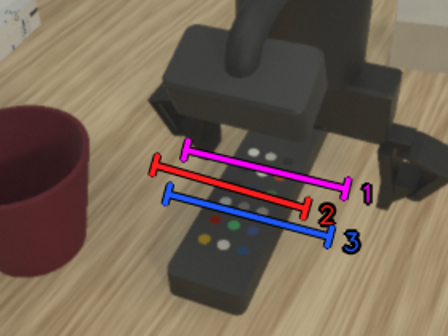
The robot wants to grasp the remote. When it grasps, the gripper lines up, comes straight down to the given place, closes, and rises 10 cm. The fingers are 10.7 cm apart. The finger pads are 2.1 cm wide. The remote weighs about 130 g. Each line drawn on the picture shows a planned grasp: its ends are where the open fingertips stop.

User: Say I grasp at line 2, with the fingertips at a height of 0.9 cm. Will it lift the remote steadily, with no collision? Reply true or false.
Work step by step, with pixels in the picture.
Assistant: Open fingertips: (154, 165) and (305, 208)
Way in: clear.
The fingers overlap it by 1.0 cm from their tips.
Width at the pads: 4.7 cm
Once gripped, the pads press on it head-on.
Weight: about 130 g
Center of mass: (260, 187), 0.6 cm horizontally from the middle of where it's gripped
The pads can hold that.
Answer: true
